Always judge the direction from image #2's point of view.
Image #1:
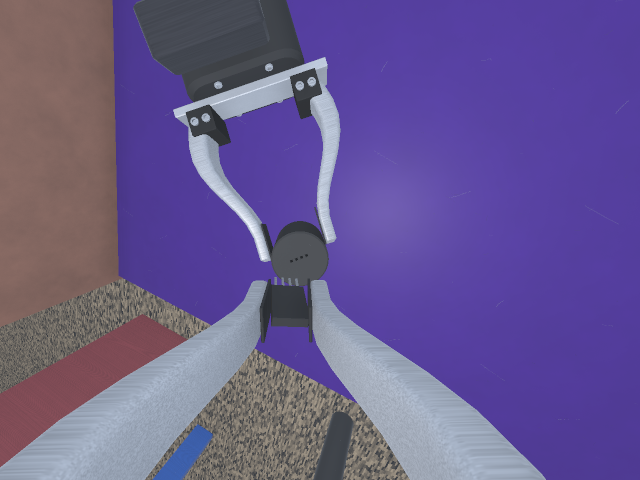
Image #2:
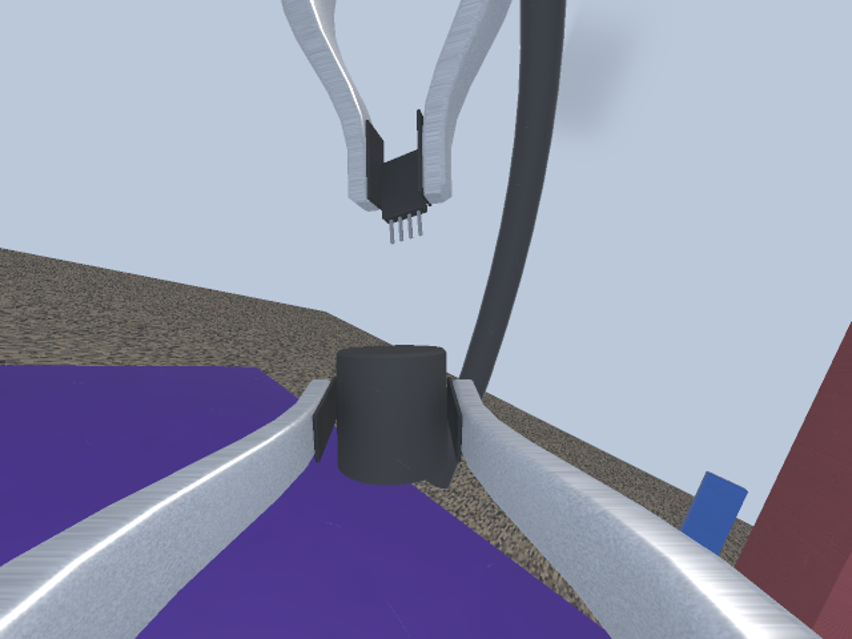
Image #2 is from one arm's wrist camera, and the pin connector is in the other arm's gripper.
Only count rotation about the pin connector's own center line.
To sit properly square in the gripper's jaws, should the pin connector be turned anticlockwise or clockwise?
clockwise

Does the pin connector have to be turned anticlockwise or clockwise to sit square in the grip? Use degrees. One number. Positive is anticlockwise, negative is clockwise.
-10

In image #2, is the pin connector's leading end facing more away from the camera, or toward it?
toward
